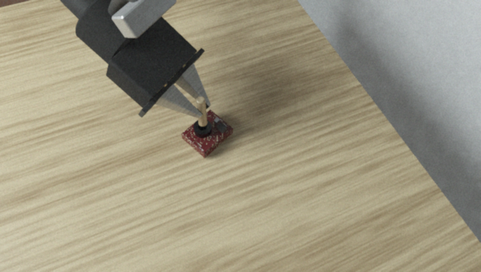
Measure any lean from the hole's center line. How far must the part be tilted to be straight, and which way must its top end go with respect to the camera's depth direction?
8 degrees, top end toward the camera
